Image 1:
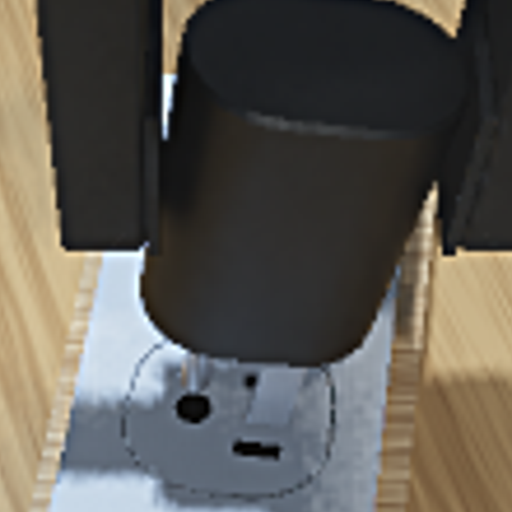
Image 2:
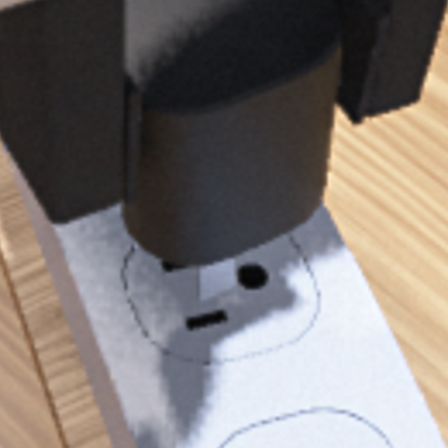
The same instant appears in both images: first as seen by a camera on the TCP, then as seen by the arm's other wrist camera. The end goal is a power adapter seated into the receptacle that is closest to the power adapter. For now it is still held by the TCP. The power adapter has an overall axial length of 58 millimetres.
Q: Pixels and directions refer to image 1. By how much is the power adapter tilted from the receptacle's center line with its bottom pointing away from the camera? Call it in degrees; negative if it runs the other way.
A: -4
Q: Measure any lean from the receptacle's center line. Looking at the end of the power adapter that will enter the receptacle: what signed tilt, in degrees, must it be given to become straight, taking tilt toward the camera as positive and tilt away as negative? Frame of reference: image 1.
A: -4°
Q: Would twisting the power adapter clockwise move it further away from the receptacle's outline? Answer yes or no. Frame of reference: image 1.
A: No
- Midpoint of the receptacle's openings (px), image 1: (230,412)
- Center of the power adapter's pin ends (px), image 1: (231,385)
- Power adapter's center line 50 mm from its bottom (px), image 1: (310,117)
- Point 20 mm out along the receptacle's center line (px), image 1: (236,333)
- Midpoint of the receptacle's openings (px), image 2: (221,284)
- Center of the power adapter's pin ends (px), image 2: (224,251)
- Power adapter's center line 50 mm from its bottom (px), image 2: (221,66)
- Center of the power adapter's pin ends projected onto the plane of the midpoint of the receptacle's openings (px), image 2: (219,279)
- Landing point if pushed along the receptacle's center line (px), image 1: (228,417)
